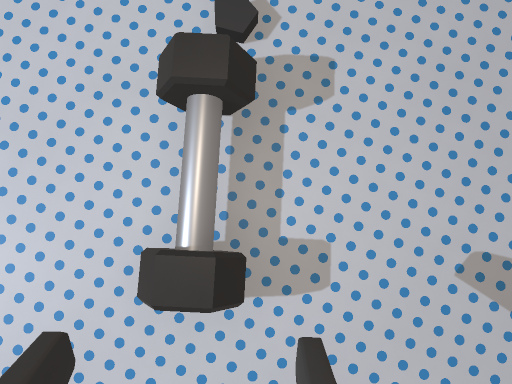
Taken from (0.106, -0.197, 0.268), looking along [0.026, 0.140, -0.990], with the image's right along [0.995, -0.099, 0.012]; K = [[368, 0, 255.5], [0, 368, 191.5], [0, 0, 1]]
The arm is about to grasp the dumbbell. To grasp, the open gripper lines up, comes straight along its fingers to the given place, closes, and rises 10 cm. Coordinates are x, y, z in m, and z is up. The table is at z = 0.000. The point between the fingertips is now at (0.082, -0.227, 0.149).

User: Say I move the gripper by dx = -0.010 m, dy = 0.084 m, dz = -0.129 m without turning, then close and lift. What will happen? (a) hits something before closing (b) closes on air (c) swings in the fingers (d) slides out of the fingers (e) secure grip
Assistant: e
